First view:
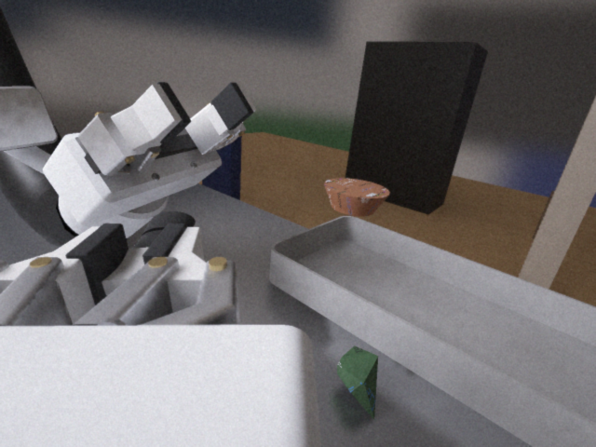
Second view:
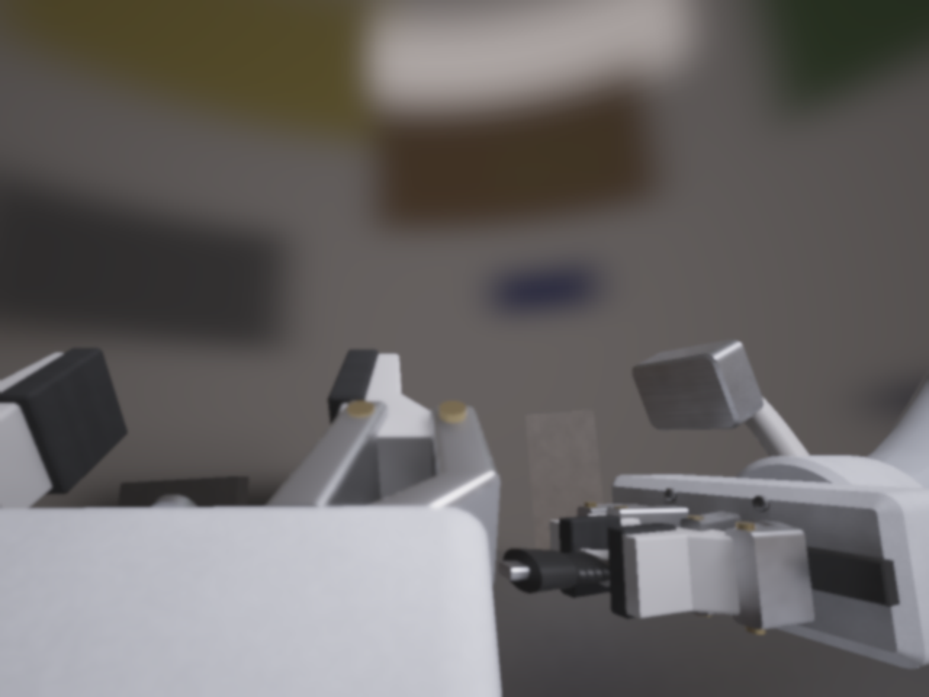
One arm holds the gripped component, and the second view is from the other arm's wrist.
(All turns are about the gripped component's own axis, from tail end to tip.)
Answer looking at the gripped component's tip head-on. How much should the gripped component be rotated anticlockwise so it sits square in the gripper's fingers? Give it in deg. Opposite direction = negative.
+5.3
